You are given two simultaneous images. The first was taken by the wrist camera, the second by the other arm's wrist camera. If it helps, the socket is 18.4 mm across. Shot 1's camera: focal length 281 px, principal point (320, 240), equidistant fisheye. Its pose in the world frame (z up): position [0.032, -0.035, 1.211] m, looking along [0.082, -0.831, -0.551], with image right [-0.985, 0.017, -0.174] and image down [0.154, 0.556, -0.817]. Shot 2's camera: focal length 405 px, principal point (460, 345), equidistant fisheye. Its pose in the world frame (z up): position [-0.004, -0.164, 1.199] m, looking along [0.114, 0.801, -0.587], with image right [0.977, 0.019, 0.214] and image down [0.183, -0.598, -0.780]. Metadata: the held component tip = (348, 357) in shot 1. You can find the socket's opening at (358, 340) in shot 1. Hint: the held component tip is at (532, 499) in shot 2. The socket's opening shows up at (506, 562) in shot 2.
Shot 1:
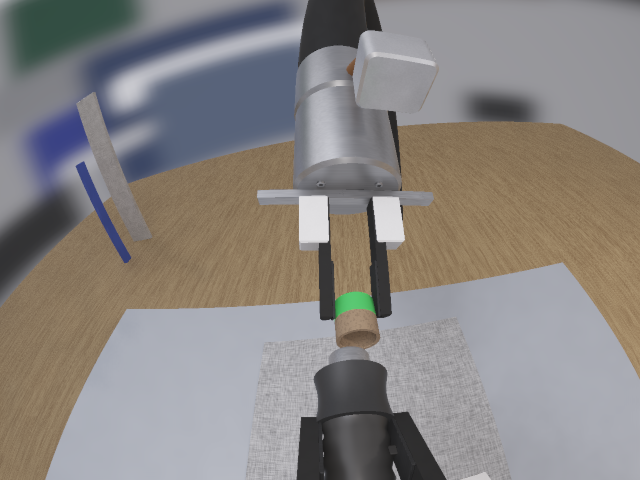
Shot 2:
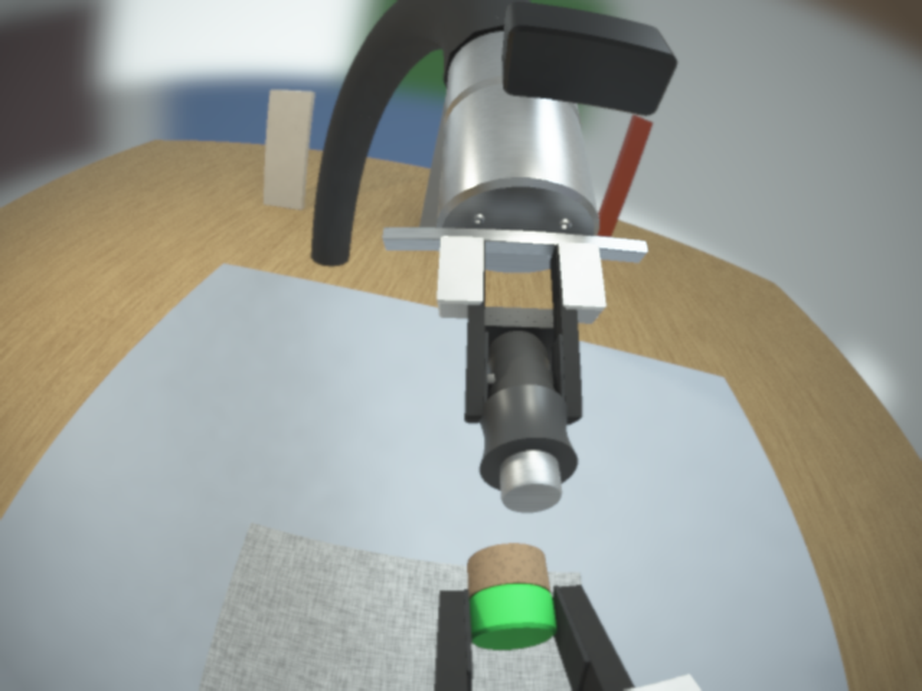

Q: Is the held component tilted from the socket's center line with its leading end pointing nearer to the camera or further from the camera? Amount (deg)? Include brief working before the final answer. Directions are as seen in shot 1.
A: If it were straight, the held component would be seen about 64° from end-on
It's seen about 57° from end-on
Its tail end leans 64 - 57 = 7° nearer to the camera, so its leading end points further from the camera
So: 7° further
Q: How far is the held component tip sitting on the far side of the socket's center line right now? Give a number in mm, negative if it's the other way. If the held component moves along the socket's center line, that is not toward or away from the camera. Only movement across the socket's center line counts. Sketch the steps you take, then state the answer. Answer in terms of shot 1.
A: Shot 1: leading end at (348, 357), socket at (358, 340)
Shot 2: leading end at (532, 499), socket at (506, 562)
Let g be the gap along the axis, d the offset away from shot 1's camera, and s the offset to the right in shot 1
s ≈ -5.4 mm
In shot 1 it looks 6.9 mm out along the axis: 0.88 g + 0.48 d + 0.01 s = 6.9
In shot 2 it looks 17.7 mm out along the axis: 0.88 g - 0.45 d + 0.15 s = 17.7
Solving: g = 14.7 mm, d = -12.4 mm
So: -12.4
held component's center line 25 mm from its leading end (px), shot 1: (353, 408)
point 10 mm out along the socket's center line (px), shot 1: (360, 358)
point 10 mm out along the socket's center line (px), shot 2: (503, 534)
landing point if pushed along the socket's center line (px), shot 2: (538, 541)
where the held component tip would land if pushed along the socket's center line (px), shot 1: (345, 329)
